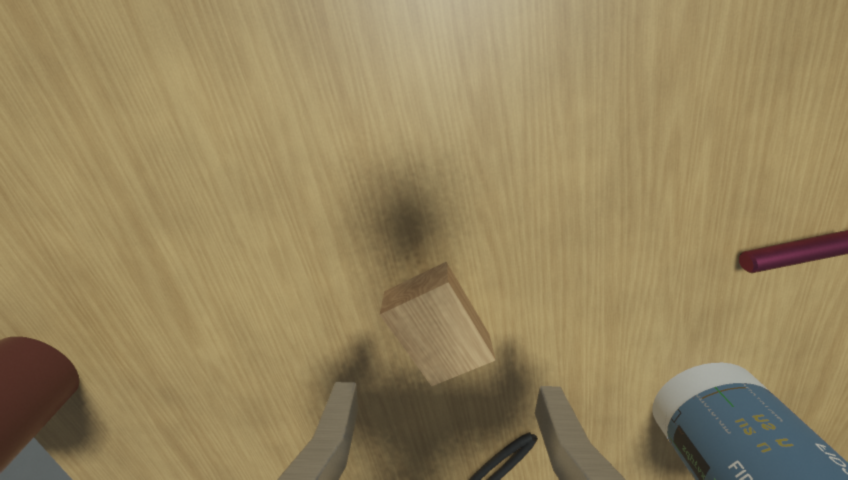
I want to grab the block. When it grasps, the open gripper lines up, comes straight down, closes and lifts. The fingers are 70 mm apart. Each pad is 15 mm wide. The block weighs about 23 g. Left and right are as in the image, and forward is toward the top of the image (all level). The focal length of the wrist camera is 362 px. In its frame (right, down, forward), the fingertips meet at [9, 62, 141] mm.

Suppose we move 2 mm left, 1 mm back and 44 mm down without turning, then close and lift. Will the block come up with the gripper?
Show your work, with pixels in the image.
Open fingertips: [368, 327] and [508, 330]
Their height above the table: 13 mm
Way in: clear.
The fingers overlap it by 8 mm from their tips.
Width at the pads: 49 mm
Once gripped, the pads press on it about 15° from head-on.
Weight: about 23 g
Center of mass: [438, 325], 1 mm horizontally from the middle of where it's gripped
The pads can hold that.
Answer: Yes.

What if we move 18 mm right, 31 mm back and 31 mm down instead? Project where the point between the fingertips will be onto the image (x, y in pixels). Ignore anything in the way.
[477, 394]

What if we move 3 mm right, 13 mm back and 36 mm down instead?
[448, 359]

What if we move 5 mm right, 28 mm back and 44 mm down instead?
[451, 369]

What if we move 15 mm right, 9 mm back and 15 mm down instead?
[478, 387]
